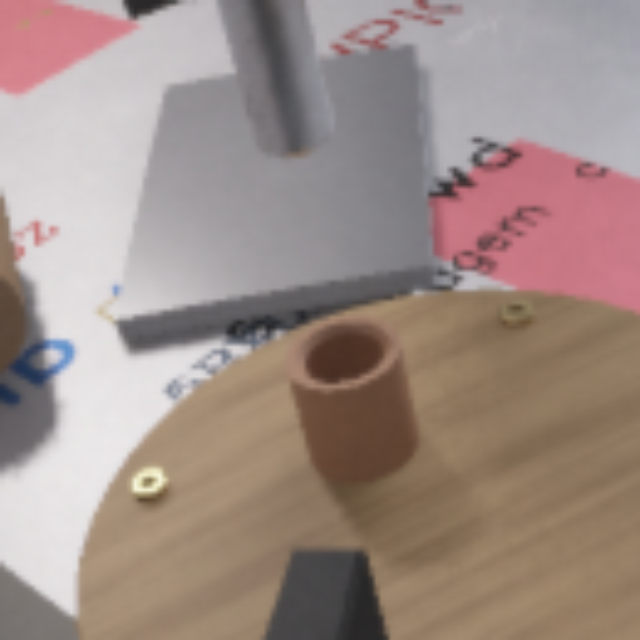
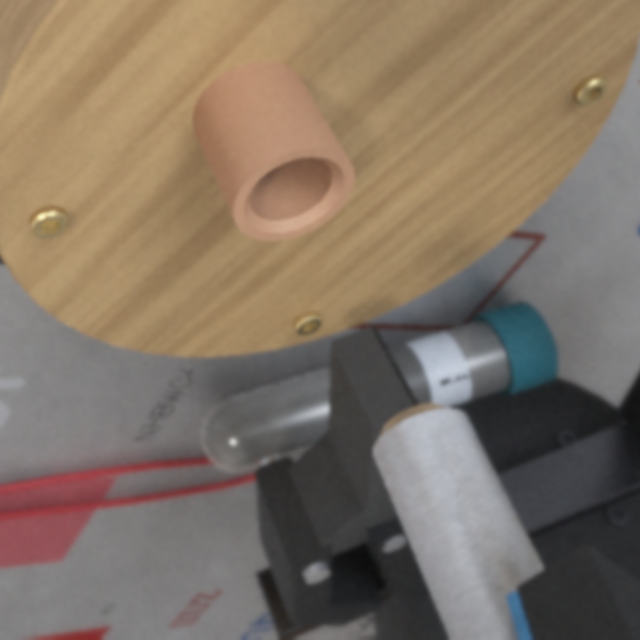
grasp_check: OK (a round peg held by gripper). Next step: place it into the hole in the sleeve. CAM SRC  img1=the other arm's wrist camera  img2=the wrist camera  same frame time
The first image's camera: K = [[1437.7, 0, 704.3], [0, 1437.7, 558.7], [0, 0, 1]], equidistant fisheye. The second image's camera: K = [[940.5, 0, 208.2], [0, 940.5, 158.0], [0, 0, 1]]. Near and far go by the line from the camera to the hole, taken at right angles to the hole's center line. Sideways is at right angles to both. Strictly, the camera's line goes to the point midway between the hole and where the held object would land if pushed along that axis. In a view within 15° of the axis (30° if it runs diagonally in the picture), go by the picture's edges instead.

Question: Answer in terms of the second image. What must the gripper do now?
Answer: Tilt the round peg's rear end 3 deg right, pivoting on its tip. Then slide it straight in.
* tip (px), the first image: x=297, y=144
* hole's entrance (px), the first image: x=342, y=351
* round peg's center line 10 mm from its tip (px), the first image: x=278, y=71
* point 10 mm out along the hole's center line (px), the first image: x=328, y=290
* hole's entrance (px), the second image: x=294, y=196
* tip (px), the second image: x=413, y=422
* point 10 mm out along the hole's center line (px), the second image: x=326, y=258
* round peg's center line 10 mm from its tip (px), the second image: x=458, y=519
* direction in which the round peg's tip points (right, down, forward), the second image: [-0.26, -0.69, 0.67]
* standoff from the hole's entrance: 3.17 cm
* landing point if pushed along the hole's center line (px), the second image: x=295, y=195
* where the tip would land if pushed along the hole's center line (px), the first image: x=343, y=351
